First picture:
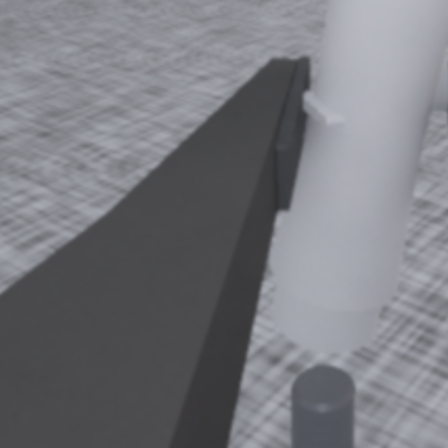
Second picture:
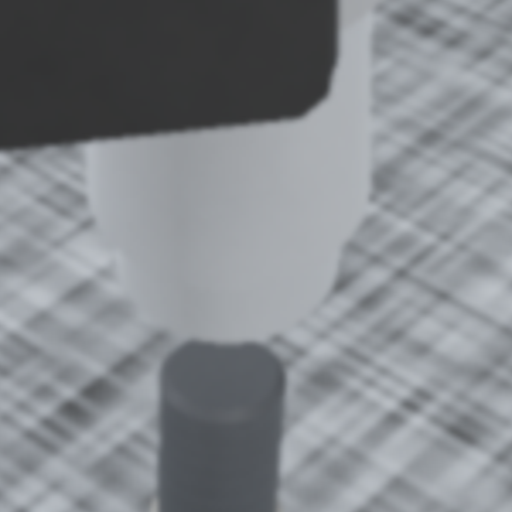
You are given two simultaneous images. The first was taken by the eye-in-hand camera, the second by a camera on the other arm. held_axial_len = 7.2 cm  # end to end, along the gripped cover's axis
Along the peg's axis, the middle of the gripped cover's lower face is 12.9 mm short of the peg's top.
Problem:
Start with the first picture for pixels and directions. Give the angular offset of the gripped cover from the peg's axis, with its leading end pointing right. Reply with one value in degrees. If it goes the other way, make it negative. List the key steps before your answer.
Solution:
Leading end at (324, 317)
50 mm back along its center line: (384, 42)
If it were straight, that would be at (325, 35)
The difference has a component of 58.6 px right
At about 6.29 px/mm, that's 58.6 / 6.29 = 9.3 mm
Its back end leans asin(9.3 / 50) = 11° that way, so its leading end points left
Final answer: -11
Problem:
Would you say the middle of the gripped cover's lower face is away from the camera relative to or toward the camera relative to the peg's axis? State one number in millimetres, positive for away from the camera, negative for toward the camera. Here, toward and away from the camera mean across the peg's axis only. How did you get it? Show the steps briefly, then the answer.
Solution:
The first picture: leading end at (324, 317), peg at (323, 383)
The second picture: leading end at (227, 256), peg at (222, 371)
Let g be the gap along the axis, d the offset away from the first picture's camera, and s the offset to the right in the first picture
s ≈ 0.0 mm
In the first picture it looks 10.0 mm out along the axis: 0.77 g + 0.63 d = 10.0
In the second picture it looks 0.0 mm across the axis (right is positive): 1.0 d - 0.05 s = 0.0
Solving: g = 13.0 mm, d = 0.0 mm
Final answer: 0.0
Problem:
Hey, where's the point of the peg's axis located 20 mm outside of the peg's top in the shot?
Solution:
(324, 280)
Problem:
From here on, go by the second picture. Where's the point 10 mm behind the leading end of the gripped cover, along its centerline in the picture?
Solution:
(228, 174)
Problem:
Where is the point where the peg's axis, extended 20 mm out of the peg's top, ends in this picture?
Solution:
(230, 187)
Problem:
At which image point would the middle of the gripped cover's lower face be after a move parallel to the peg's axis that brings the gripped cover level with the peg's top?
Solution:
(222, 371)
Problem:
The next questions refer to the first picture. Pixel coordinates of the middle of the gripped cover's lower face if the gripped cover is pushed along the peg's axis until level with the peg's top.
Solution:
(323, 383)
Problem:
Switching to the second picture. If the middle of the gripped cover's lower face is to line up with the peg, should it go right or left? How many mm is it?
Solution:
0.0 mm
